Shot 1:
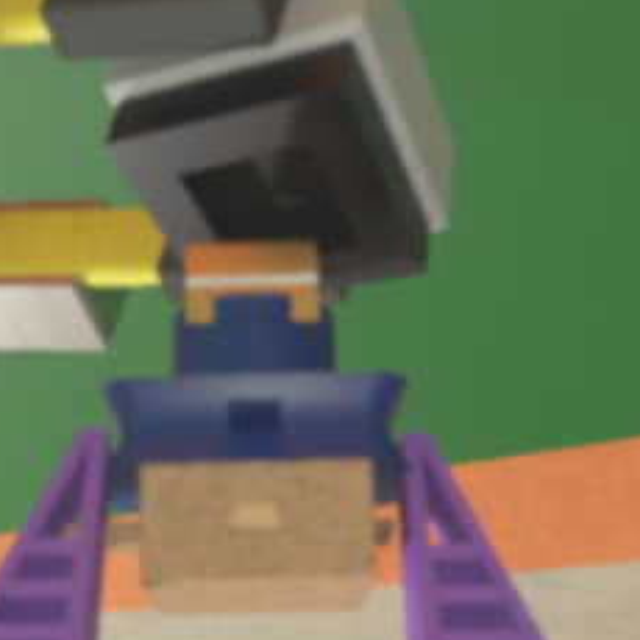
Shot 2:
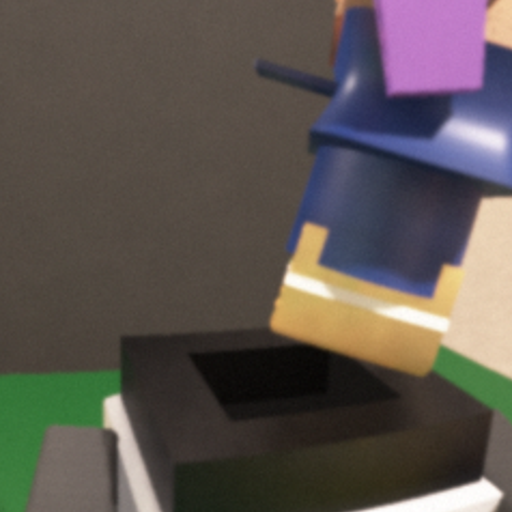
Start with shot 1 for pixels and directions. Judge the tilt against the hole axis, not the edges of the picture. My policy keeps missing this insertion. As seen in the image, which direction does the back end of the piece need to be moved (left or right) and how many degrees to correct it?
Left, 12 degrees

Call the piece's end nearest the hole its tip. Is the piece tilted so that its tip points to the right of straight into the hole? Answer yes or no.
no

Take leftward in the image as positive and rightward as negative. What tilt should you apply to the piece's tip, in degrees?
-12°

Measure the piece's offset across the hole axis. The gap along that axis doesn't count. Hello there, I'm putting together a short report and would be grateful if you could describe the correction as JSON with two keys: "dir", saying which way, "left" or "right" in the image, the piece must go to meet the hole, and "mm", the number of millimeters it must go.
{"dir": "right", "mm": 0.7}

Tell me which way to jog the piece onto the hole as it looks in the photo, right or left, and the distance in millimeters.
Right, 0.7 millimeters

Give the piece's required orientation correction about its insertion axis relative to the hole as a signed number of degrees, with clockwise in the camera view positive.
-24°

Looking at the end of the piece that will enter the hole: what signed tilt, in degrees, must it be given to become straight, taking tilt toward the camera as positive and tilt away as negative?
-15°

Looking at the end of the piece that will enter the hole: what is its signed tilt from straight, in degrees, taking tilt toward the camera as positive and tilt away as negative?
15°

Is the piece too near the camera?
No

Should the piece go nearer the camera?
Yes
